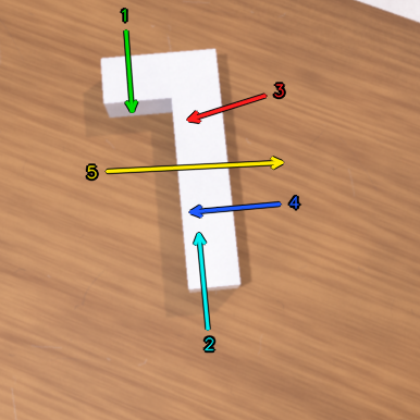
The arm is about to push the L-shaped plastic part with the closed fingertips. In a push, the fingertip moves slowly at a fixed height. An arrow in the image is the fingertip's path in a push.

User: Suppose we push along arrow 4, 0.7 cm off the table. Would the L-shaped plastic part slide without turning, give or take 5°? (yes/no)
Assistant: no

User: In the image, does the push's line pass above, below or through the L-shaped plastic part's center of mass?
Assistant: Below it

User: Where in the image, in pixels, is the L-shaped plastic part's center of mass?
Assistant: (188, 151)

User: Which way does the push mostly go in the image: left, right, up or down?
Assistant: left

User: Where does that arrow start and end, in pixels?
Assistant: From (279, 204) to (191, 212)
